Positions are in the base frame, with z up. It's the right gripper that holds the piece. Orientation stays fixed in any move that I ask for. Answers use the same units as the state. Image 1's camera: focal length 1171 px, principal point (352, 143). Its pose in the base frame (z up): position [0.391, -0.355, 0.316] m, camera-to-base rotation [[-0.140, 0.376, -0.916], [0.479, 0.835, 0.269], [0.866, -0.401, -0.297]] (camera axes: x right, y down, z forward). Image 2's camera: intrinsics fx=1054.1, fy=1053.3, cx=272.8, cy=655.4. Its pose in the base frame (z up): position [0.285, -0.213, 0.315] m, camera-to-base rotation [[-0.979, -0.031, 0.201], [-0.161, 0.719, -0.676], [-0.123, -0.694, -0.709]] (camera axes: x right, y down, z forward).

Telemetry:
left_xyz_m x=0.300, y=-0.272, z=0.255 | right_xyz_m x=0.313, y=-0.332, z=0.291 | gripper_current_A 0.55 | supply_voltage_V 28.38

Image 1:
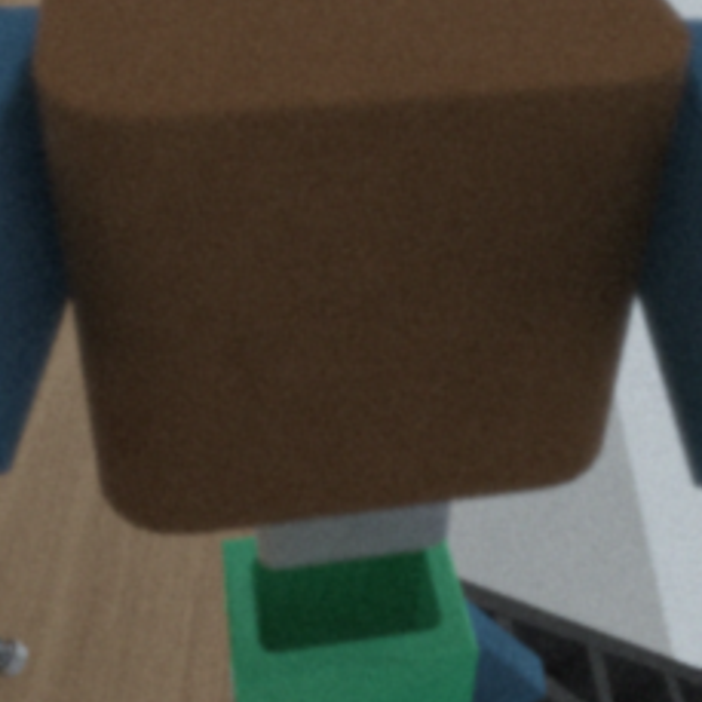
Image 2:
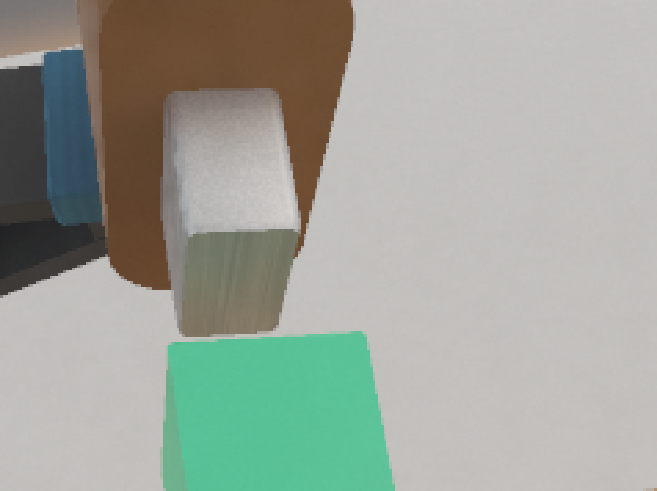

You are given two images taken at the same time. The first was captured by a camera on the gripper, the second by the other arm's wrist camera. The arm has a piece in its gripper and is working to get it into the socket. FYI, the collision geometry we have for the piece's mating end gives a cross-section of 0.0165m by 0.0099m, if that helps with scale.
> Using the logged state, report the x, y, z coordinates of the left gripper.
x=0.300, y=-0.272, z=0.255
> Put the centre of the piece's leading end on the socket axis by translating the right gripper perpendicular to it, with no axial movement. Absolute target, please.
x=0.313, y=-0.332, z=0.291
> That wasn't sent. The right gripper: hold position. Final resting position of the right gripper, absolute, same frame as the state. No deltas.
x=0.313, y=-0.332, z=0.291
